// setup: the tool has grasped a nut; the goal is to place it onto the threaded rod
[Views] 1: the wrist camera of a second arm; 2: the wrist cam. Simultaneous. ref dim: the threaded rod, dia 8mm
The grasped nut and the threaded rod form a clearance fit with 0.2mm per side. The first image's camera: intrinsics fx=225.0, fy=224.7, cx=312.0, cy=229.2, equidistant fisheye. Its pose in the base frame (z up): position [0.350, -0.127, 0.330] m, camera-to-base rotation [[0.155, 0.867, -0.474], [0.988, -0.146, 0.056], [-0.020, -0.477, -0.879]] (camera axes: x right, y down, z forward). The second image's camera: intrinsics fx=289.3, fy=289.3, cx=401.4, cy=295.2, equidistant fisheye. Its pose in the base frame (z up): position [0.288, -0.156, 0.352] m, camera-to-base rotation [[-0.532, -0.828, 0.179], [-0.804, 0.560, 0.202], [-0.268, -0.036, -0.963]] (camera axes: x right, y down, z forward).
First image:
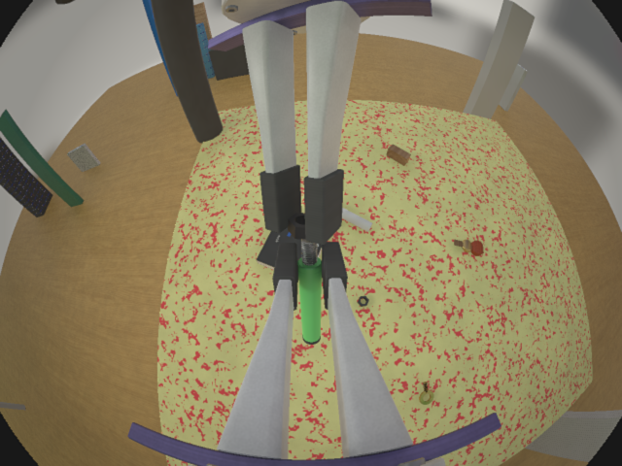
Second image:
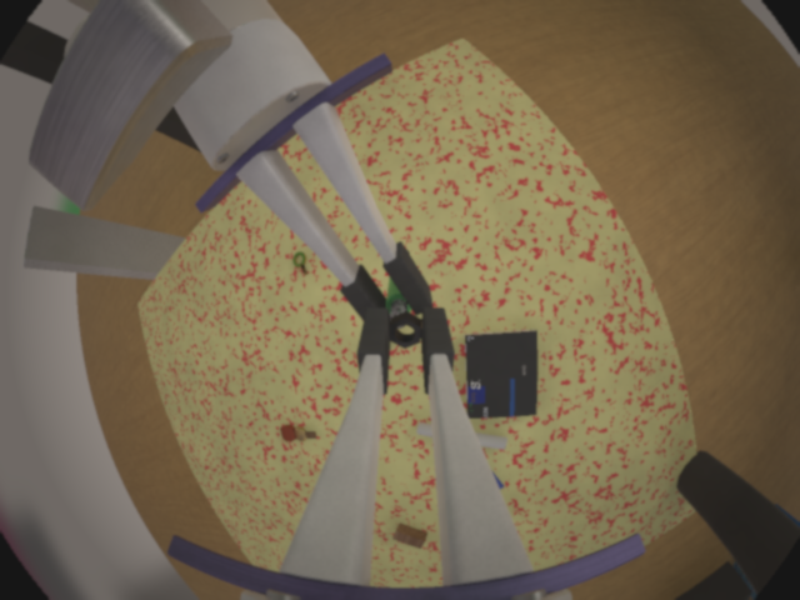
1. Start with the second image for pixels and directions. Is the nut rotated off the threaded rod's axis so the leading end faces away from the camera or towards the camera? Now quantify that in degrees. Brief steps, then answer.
Leading end at [406, 325]
10 mm back along its center line: [403, 338]
If it were straight, that would be at [406, 339]
The difference has a component of 0.9 px towards the camera
At about 2.03 px/mm, that's 0.9 / 2.03 = 0.4 mm
Its rear end leans asin(0.4 / 10) = 2° that way, so its leading end points away from the camera
Final answer: 2° away

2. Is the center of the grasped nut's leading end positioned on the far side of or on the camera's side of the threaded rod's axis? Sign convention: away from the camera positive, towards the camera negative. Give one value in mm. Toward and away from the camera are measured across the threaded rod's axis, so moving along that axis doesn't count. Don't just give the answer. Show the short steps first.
The second image: leading end at [406, 325], threaded rod at [398, 321]
The first image: leading end at [302, 231], threaded rod at [309, 238]
Let g be the gap along the axis, d the offset away from the second image's camera, and s the offset to the right in the second image
s ≈ 3.4 mm
In the second image it looks 1.6 mm out along the axis: 0.55 g + 0.84 d - 0.02 s = 1.6
In the first image it looks 3.5 mm out along the axis: 0.86 g + 0.43 d + 0.26 s = 3.5
Solving: g = 3.0 mm, d = 0.0 mm
Final answer: 0.0

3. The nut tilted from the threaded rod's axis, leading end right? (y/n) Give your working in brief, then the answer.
Leading end at [406, 325]
10 mm back along its center line: [403, 338]
If it were straight, that would be at [406, 339]
The difference has a component of 3.2 px left
At about 2.54 px/mm, that's 3.2 / 2.54 = 1.3 mm
Its rear end leans asin(1.3 / 10) = 7° that way, so its leading end points right
Final answer: Yes

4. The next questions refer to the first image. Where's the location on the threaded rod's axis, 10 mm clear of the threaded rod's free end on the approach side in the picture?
[308, 220]

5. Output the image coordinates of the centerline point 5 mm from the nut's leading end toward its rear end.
[303, 223]

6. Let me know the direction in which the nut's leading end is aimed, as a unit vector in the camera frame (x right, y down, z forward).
[-0.08, 0.83, 0.56]

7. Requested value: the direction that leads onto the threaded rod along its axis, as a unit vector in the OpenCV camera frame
[0.01, 0.88, 0.47]

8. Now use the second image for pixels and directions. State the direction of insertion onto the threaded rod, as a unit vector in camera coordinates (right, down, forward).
[0.01, -0.47, 0.88]

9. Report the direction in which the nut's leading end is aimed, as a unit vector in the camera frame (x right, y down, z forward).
[0.13, -0.43, 0.89]

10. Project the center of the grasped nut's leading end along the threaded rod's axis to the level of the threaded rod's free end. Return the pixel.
[406, 321]

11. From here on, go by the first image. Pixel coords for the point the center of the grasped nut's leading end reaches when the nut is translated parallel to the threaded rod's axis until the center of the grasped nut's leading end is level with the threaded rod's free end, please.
[303, 237]
